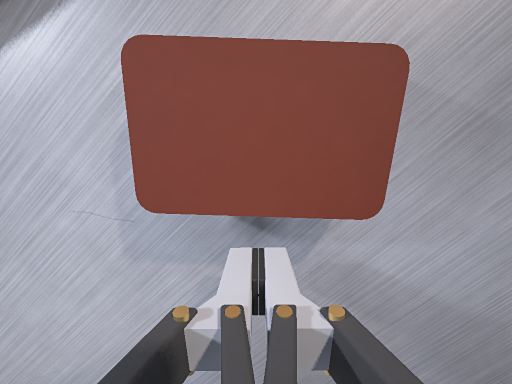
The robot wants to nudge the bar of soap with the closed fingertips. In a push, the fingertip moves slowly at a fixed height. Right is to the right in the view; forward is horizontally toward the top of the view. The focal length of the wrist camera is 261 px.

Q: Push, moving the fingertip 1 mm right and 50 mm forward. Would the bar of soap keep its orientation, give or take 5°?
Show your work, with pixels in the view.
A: The push goes from (258, 264) to (260, 150).
In the view, it goes mostly up.
The center of mass is at (262, 133).
The push's line passes through the center of mass.
Pushing up, through the center of mass, slides it with almost no turn.
Answer: Yes.

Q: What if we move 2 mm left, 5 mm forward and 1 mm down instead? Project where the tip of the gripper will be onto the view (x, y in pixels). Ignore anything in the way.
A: (254, 251)

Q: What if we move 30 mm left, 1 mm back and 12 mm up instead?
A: (183, 282)

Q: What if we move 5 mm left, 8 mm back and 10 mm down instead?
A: (248, 267)

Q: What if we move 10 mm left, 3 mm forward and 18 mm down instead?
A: (238, 239)
